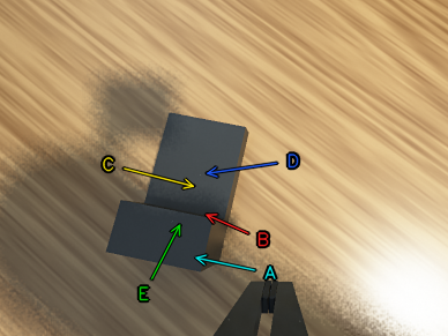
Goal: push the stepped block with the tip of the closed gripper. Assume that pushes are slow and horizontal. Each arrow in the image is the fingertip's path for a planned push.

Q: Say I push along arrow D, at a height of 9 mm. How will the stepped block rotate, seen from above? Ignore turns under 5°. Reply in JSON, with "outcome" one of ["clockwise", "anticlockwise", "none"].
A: {"outcome": "anticlockwise"}

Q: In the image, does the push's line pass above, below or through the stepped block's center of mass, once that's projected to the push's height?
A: Above it

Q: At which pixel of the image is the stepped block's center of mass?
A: (185, 203)

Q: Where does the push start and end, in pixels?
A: From (276, 163) to (207, 173)
